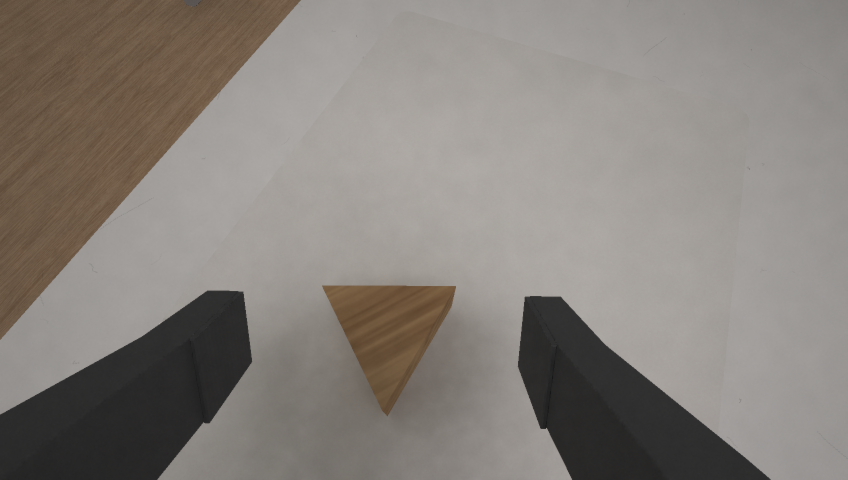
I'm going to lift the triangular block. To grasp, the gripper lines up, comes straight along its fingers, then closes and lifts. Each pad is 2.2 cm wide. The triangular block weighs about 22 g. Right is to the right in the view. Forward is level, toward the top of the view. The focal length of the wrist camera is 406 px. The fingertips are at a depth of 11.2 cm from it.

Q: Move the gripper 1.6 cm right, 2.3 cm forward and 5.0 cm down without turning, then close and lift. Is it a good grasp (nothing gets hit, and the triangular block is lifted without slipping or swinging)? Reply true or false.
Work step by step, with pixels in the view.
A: Open fingertips: [345, 304] and [527, 307]
Their height above the table: 2.5 cm
Way in: a finger hits the triangular block at [340, 322].
Answer: false

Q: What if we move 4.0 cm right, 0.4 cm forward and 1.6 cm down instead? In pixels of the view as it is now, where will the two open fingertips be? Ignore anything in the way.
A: [398, 327] and [636, 331]

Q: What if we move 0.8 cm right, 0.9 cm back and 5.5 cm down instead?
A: [316, 389] and [511, 392]
